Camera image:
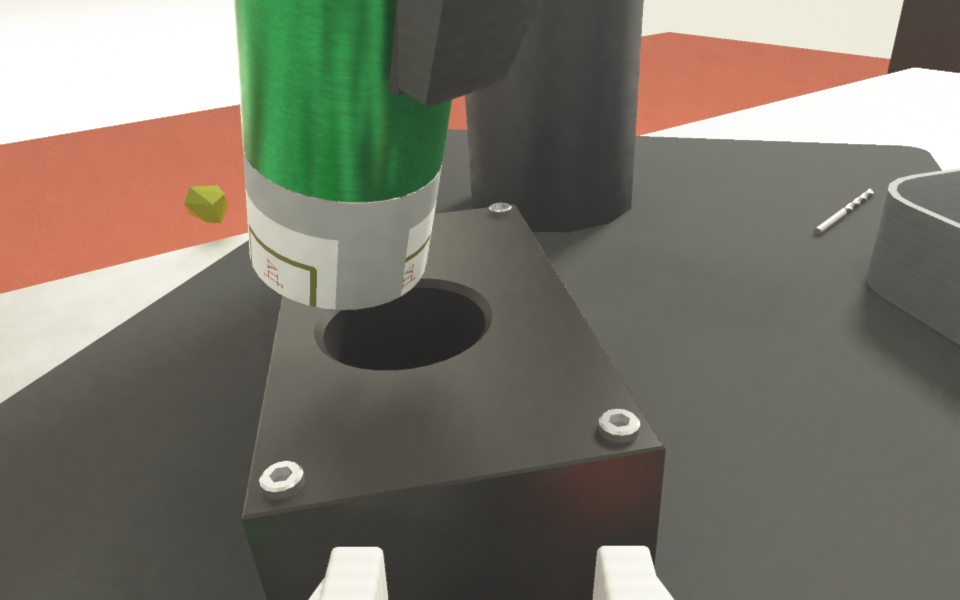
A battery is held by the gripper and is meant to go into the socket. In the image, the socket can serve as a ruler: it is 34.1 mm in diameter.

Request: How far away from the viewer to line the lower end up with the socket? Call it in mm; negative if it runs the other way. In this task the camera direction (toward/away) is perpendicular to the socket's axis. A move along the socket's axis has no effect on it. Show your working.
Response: Lower end at [340, 251], socket at [403, 319]
Gap along the axis ≈ 18.4 mm
Pushed straight in, it lands at [354, 333]
Its miss has a component of 6.4 px toward the viewer
Scale that way ≈ 2.44 px/mm
Offset = 6.4 / 2.44 = 2.6 mm
Answer: 2.6
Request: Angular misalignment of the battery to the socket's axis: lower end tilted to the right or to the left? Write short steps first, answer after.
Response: Lower end at [340, 251]
30 mm back along its center line: [347, 107]
If it were straight, that would be at [312, 91]
The difference has a component of 33.0 px to the right
At about 6.12 px/mm, that's 33.0 / 6.12 = 5.4 mm
Its top leans asin(5.4 / 30) = 10° that way, so its lower end points to the left
Answer: left
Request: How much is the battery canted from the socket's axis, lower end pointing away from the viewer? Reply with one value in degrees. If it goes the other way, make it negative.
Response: 15
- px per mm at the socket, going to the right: 4.8
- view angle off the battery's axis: 51°
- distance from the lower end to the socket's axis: 10.7 mm
